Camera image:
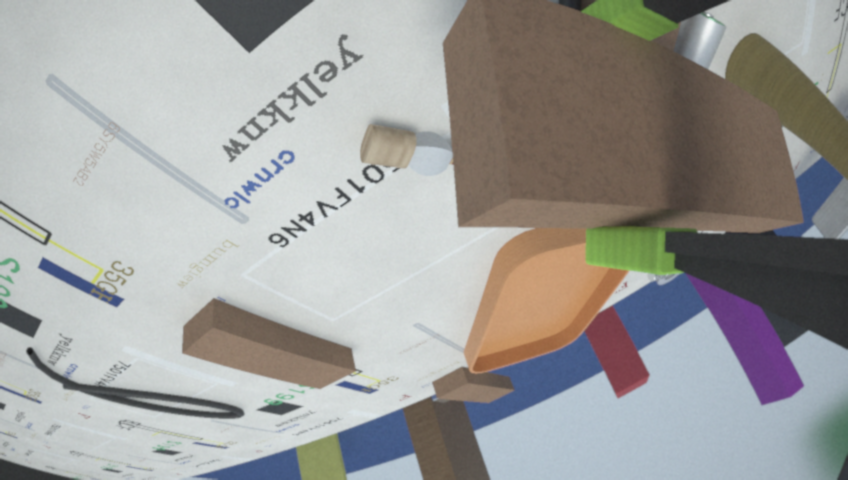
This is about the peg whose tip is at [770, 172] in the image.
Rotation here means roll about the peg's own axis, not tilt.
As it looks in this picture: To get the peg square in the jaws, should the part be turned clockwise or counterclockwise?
Clockwise

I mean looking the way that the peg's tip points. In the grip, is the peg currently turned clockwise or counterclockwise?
Counterclockwise

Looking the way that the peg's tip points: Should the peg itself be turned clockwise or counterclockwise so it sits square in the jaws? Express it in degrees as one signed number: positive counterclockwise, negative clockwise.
-12

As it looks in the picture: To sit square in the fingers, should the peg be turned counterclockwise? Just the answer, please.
No
